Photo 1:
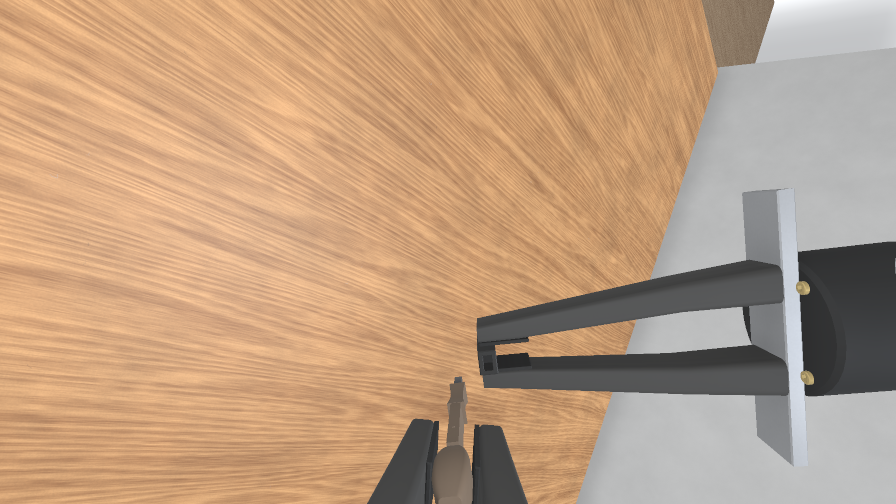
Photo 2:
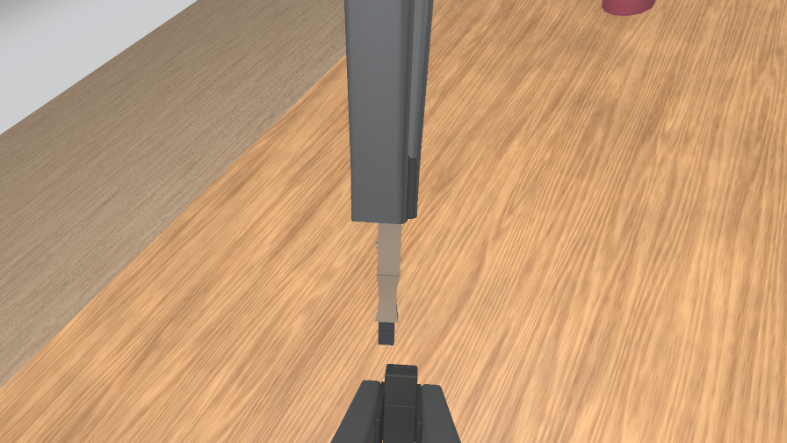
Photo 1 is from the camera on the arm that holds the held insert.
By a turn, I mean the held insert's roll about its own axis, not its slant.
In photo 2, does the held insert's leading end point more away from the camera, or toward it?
away

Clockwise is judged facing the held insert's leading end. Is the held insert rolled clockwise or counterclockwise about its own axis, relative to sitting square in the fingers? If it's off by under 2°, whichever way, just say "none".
clockwise
